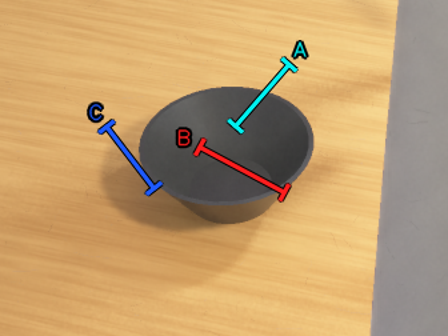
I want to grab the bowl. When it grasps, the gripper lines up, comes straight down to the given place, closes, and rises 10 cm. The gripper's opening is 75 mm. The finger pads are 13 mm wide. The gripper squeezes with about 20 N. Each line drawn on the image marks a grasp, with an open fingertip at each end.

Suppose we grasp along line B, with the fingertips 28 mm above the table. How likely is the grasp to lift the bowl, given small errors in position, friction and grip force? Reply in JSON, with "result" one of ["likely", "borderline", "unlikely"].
{"result": "unlikely"}
